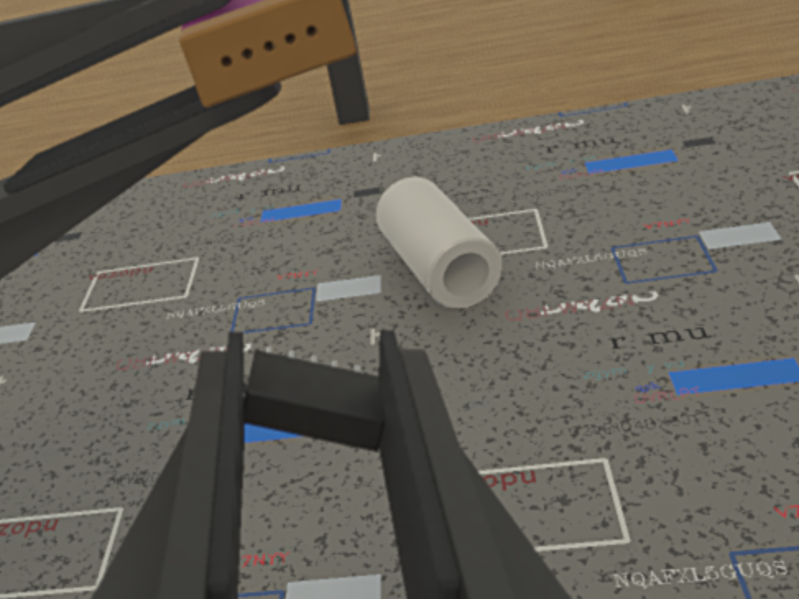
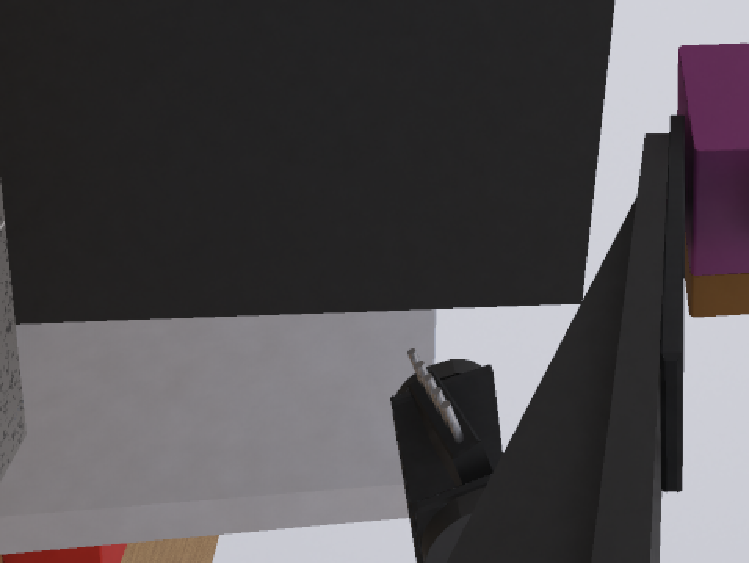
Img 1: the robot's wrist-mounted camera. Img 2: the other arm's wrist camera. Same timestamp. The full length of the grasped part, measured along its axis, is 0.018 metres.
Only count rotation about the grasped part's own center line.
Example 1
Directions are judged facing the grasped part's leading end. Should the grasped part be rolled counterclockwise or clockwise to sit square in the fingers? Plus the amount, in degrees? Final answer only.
12° clockwise

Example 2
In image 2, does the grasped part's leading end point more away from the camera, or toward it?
toward

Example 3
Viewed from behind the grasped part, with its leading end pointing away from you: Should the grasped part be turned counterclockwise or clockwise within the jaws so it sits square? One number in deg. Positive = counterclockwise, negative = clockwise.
+12

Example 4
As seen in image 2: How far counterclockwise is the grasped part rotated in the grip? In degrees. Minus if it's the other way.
+12
